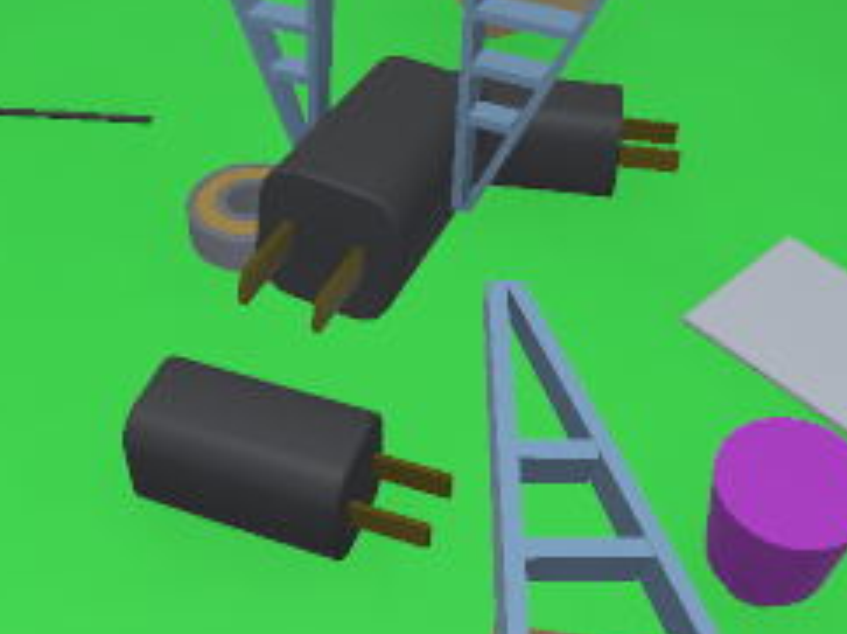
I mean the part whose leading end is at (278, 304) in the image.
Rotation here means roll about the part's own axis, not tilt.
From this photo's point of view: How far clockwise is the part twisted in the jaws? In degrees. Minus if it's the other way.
4.9

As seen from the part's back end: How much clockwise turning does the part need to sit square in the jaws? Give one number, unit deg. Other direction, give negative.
4.9
